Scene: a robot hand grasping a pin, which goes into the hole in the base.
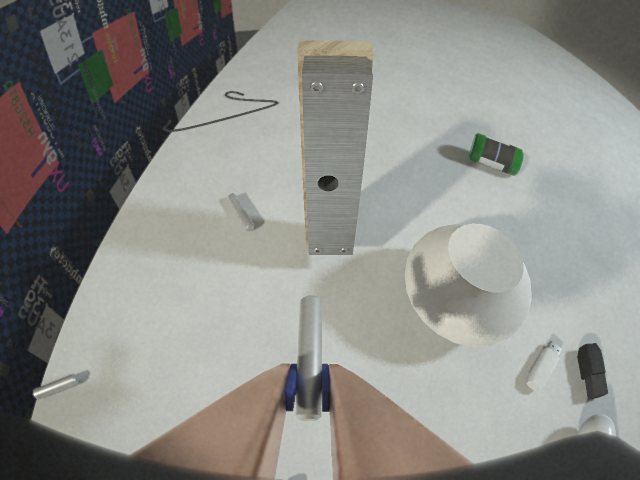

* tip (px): (311, 299)
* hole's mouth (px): (328, 183)
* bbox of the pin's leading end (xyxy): [303, 295, 318, 302]
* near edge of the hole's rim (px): (328, 175)
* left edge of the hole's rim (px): (317, 183)
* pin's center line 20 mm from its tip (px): (309, 355)
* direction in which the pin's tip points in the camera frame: [0.01, -0.77, 0.63]
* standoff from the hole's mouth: 64.0 mm
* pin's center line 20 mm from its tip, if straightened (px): (310, 355)
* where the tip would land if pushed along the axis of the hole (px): (314, 175)
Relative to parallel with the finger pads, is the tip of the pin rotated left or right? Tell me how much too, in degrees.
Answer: 0°
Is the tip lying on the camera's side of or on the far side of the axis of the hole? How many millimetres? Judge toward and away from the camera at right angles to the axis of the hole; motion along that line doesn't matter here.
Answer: camera's side, 4.8 mm
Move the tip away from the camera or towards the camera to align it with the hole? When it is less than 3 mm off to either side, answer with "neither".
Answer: away
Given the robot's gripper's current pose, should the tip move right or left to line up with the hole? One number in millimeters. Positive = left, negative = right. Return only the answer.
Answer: -6.6
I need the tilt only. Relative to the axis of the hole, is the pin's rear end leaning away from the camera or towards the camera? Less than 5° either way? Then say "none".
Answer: none
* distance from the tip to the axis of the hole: 8.2 mm
